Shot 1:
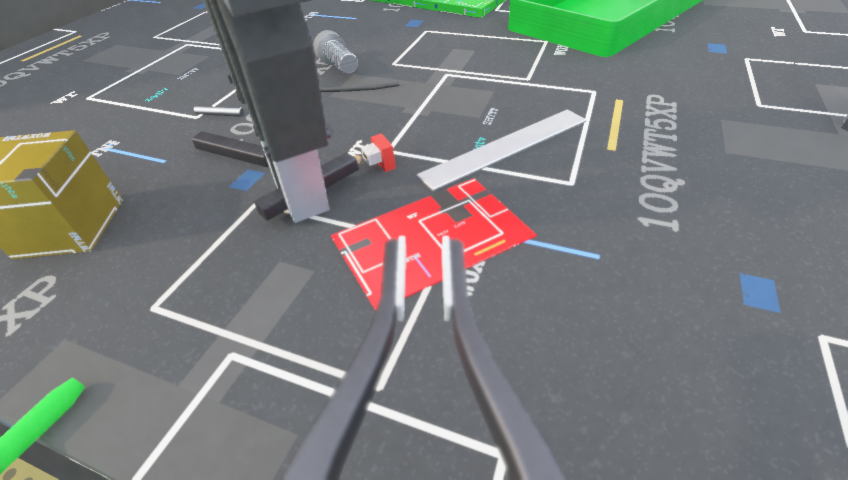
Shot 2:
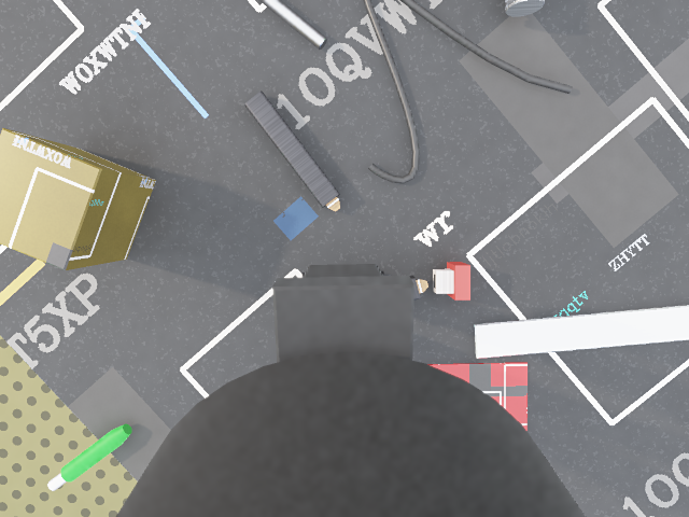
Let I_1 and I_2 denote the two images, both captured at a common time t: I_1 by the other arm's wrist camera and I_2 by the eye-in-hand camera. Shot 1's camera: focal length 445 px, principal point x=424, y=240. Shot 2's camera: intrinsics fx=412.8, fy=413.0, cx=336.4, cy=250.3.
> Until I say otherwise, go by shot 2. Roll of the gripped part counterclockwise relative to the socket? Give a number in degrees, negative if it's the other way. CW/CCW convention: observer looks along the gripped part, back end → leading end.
1

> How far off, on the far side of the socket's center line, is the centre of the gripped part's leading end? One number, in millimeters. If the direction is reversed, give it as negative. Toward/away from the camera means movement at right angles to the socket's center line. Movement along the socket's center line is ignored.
-1

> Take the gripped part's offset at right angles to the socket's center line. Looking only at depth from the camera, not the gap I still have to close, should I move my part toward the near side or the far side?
Toward the far side.

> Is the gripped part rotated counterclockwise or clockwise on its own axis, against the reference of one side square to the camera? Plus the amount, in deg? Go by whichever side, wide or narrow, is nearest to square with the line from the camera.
Unclear from this view: somewhere between 15 degrees clockwise and 22 degrees counterclockwise. A closer look or another angle would help.

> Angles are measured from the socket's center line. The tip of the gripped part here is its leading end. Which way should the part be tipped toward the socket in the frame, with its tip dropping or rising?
dropping

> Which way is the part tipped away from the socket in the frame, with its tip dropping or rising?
rising

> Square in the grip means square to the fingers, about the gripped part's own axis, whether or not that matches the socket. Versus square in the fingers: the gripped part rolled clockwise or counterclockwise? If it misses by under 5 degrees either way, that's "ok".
Counterclockwise

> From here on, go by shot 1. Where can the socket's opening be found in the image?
x=365, y=156

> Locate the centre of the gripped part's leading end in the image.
x=359, y=157

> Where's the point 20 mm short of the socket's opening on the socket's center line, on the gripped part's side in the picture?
x=332, y=167

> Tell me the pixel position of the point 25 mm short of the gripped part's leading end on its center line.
x=323, y=176

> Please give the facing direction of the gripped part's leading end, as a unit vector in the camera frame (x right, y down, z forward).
[0.73, -0.51, 0.45]

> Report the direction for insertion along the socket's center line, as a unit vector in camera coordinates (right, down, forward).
[0.87, -0.37, 0.31]

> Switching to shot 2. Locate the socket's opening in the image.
x=434, y=281

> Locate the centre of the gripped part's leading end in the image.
x=427, y=283

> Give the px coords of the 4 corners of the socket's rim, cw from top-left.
x=433, y=273, x=435, y=274, x=435, y=288, x=433, y=287

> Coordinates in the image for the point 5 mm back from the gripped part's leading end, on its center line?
x=416, y=286

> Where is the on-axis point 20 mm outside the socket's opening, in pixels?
x=391, y=282

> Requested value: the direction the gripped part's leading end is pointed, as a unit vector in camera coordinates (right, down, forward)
[0.96, -0.26, -0.04]

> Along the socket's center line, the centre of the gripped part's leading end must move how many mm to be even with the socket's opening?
4 mm

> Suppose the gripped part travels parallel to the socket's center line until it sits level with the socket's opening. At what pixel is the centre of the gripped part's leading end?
x=435, y=283

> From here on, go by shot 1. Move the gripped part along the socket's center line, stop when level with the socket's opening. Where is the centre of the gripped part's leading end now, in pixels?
x=365, y=155

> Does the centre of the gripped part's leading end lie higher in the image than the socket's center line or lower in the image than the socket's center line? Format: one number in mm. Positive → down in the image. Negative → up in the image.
-1
